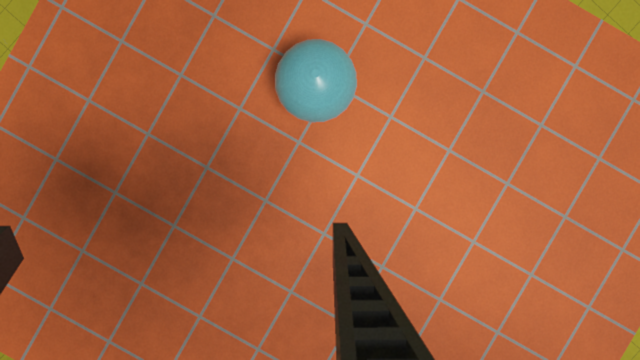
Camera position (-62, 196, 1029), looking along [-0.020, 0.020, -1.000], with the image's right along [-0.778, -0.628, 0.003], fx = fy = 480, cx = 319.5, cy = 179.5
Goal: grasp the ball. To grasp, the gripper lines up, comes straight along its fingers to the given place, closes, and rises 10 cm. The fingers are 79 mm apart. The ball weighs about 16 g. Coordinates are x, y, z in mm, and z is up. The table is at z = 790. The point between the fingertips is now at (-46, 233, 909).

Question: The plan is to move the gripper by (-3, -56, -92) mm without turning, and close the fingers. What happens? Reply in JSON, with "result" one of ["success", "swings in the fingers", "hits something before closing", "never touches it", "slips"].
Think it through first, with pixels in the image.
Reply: Open fingertips: (232, 114) and (412, 112)
Their height above the table: 27 mm
Way in: clear.
The fingers overlap it by 3 mm from their tips.
They meet a corner or a slope.
That's too steep for friction to hold.
Answer: {"result": "slips"}

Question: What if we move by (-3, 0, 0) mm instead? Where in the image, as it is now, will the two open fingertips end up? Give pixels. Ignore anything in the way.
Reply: (25, 249) and (341, 246)

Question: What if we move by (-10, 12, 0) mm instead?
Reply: (18, 302) and (332, 299)

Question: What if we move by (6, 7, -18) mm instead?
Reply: (25, 237) and (299, 235)
